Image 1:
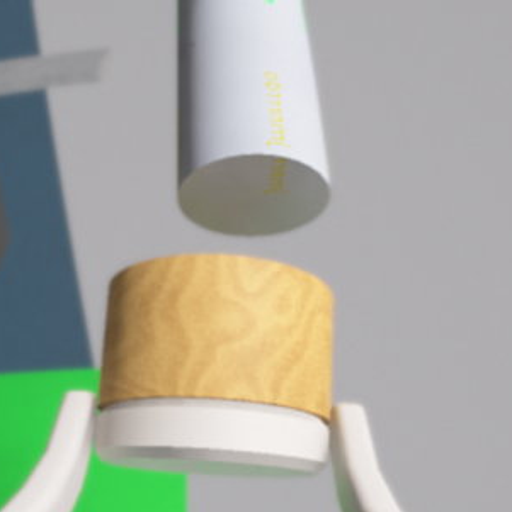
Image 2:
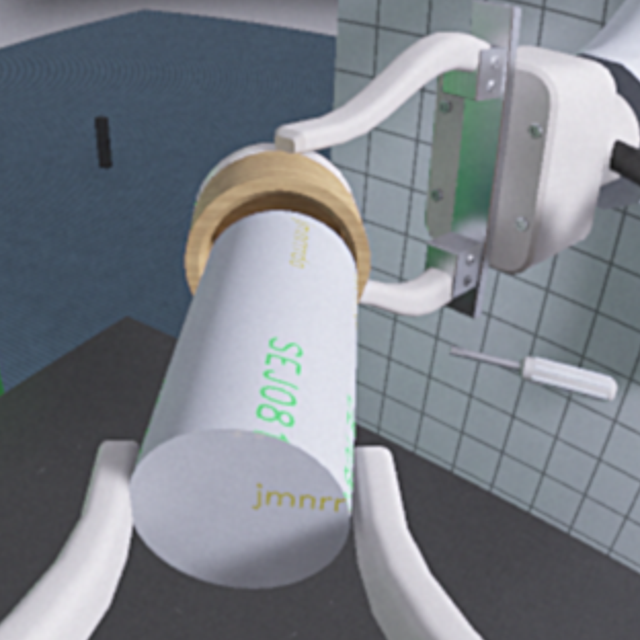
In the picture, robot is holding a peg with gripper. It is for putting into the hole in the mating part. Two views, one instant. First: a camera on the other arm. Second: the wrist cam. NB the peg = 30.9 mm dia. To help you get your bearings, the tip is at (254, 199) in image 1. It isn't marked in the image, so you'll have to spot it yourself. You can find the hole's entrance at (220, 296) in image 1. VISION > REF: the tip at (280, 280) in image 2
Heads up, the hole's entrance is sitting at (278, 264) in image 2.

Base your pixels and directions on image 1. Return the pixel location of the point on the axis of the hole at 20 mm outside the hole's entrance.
(225, 204)
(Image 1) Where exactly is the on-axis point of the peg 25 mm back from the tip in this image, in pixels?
(247, 108)
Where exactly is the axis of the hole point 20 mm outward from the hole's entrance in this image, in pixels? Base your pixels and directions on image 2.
(280, 301)
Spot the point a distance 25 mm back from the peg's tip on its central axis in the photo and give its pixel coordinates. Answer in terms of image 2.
(268, 346)
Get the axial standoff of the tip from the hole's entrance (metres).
0.0217
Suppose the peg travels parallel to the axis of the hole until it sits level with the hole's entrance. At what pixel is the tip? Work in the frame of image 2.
(278, 242)
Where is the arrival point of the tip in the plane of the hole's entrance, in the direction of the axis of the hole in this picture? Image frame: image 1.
(250, 298)
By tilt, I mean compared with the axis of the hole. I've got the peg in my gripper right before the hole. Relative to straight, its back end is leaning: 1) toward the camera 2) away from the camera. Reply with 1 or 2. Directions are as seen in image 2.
2
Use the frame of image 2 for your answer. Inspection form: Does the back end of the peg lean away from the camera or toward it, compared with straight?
The back end leans 3.8° away from the camera.
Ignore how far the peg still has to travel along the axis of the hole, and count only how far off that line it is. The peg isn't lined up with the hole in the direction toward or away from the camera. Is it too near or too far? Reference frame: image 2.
Too near
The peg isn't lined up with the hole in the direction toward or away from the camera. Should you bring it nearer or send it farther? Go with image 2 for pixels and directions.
Farther
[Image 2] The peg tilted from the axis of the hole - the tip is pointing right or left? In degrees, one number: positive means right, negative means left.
+6.6
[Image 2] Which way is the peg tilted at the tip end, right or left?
Right
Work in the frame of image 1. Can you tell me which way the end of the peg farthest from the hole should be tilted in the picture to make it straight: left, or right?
Right
